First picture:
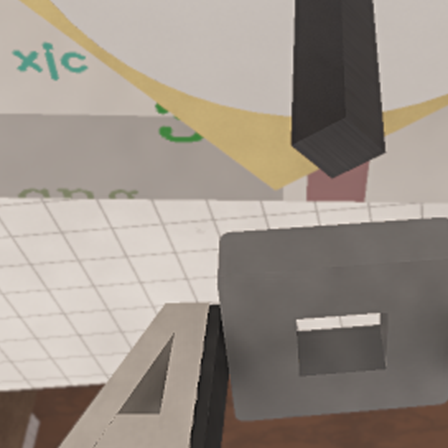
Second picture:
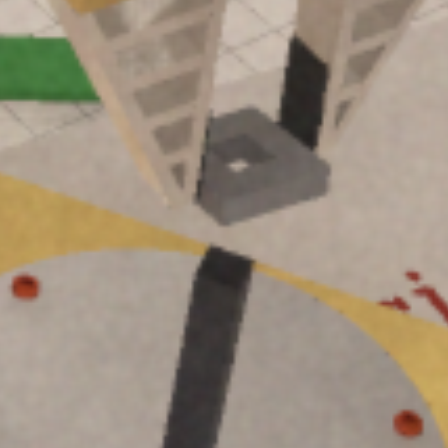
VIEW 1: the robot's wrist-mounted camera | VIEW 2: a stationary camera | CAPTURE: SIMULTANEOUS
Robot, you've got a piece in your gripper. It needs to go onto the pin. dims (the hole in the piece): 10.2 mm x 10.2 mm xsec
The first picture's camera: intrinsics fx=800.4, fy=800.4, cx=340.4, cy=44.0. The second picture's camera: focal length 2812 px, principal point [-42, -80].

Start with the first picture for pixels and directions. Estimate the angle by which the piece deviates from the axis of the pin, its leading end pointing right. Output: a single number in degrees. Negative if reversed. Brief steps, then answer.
Leading end at [337, 300]
10 mm back along its center line: [345, 374]
If it were straight, that would be at [339, 382]
The difference has a component of 5.9 px right
At about 9.06 px/mm, that's 5.9 / 9.06 = 0.7 mm
Its back end leans asin(0.7 / 10) = 4° that way, so its leading end points left
=> -4
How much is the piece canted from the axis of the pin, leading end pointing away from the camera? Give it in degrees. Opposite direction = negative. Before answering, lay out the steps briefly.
Leading end at [337, 300]
10 mm back along its center line: [345, 374]
If it were straight, that would be at [339, 382]
The difference has a component of 6.8 px toward the camera
At about 4.07 px/mm, that's 6.8 / 4.07 = 1.7 mm
Its back end leans asin(1.7 / 10) = 10° that way, so its leading end points away from the camera
=> 10
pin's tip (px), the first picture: [338, 149]
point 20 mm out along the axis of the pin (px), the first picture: [342, 273]
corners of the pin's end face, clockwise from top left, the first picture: [290, 145], [345, 117], [385, 152], [332, 178]
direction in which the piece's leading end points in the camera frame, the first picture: [-0.09, -0.54, 0.83]
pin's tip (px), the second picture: [225, 267]
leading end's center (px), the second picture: [237, 178]
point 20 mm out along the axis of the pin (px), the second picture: [239, 195]
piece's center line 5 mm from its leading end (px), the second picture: [239, 157]
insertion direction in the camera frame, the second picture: [-0.08, 0.79, 0.61]
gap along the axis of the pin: 24.1 mm
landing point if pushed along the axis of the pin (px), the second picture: [220, 265]
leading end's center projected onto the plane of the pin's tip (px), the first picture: [334, 145]
